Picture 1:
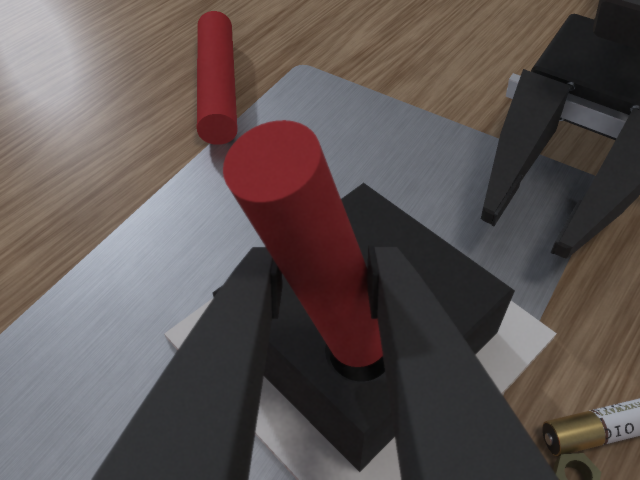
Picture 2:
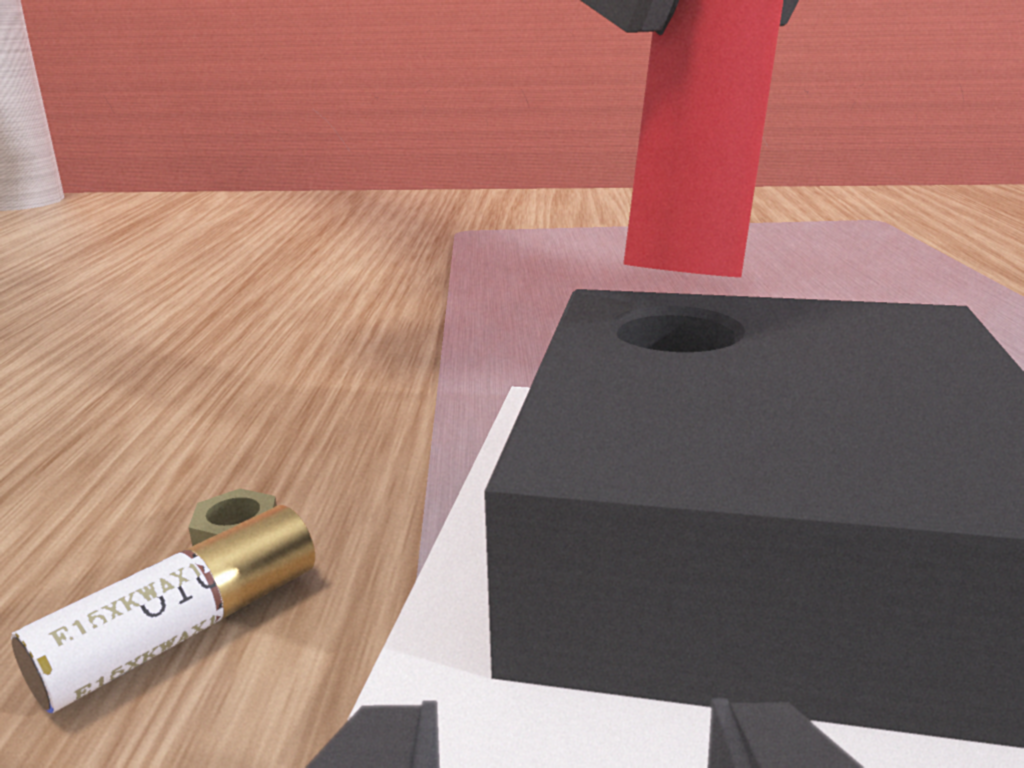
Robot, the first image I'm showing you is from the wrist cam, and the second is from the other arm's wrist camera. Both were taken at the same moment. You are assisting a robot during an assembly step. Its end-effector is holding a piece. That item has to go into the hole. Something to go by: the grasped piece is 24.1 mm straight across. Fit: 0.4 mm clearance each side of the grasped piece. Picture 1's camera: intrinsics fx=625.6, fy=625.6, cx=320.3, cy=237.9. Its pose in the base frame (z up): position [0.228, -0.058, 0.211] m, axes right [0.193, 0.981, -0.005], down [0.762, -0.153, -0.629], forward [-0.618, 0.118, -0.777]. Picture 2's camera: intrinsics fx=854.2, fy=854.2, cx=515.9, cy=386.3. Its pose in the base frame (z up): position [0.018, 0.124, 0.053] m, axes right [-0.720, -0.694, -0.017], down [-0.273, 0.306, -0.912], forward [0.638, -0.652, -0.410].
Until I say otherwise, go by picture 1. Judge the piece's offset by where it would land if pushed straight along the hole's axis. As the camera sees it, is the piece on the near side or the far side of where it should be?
the near side
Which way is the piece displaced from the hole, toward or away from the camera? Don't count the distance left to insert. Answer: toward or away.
toward
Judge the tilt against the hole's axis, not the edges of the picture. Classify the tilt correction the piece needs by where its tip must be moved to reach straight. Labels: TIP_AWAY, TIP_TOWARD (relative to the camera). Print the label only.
TIP_TOWARD
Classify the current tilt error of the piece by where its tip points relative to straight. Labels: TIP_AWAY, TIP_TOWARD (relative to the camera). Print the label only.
TIP_AWAY
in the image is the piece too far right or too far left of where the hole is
too far left
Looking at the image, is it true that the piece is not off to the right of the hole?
Yes
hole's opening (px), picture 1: (360, 350)
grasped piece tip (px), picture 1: (359, 336)
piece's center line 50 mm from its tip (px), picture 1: (329, 276)
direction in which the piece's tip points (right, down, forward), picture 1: [0.24, 0.51, 0.83]
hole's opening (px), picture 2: (676, 327)
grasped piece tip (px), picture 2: (681, 270)
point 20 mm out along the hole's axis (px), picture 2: (682, 233)
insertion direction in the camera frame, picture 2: [0.02, 0.91, 0.41]
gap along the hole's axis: 12.0 mm
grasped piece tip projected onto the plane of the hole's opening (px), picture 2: (678, 325)
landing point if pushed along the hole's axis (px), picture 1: (358, 352)
